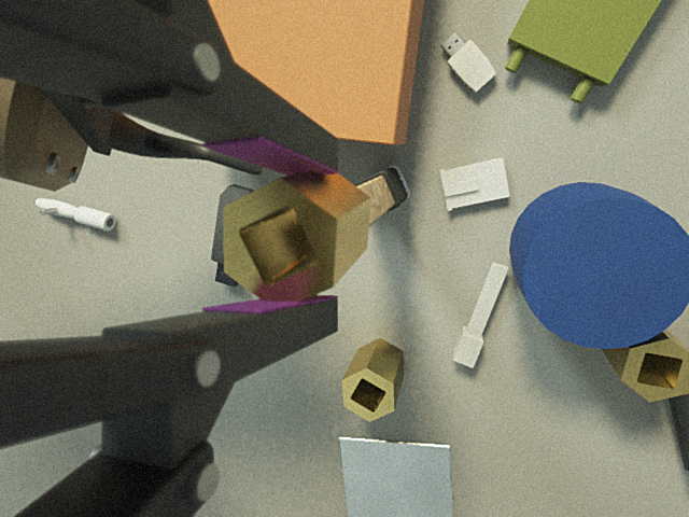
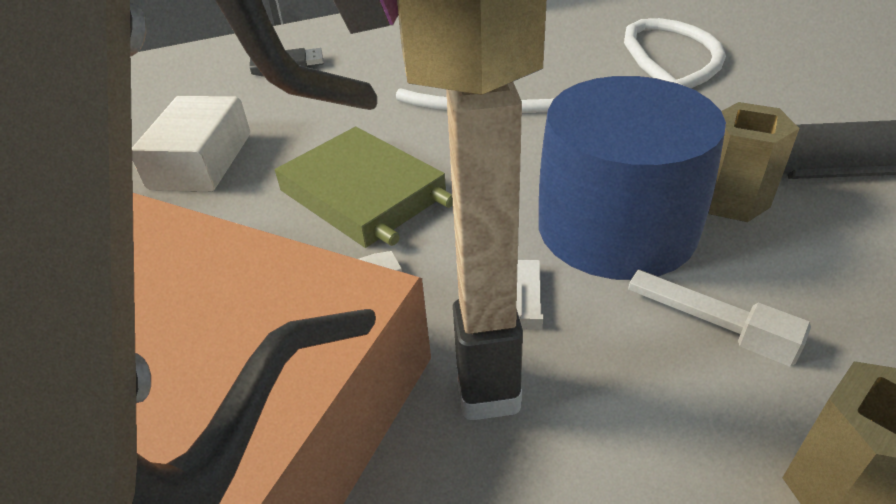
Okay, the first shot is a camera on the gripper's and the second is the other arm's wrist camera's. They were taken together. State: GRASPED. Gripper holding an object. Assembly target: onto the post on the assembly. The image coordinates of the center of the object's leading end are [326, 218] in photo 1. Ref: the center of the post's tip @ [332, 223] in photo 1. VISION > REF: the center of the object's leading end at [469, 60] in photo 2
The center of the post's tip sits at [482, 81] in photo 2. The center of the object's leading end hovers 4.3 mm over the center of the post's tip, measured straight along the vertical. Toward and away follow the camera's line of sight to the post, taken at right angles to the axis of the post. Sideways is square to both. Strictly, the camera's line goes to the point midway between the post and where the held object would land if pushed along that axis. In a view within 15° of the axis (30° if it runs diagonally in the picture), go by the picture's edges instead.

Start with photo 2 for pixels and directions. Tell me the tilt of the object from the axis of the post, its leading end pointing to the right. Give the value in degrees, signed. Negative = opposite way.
0
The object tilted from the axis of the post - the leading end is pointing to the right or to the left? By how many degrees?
0 degrees
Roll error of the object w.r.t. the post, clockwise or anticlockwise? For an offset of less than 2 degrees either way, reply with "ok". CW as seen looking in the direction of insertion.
ok
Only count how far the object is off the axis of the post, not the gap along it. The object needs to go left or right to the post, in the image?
Right
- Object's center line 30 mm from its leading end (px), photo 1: [285, 242]
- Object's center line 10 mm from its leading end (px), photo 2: [468, 4]
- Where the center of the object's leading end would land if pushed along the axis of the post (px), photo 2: [470, 81]
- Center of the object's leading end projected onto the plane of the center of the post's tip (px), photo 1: [330, 215]
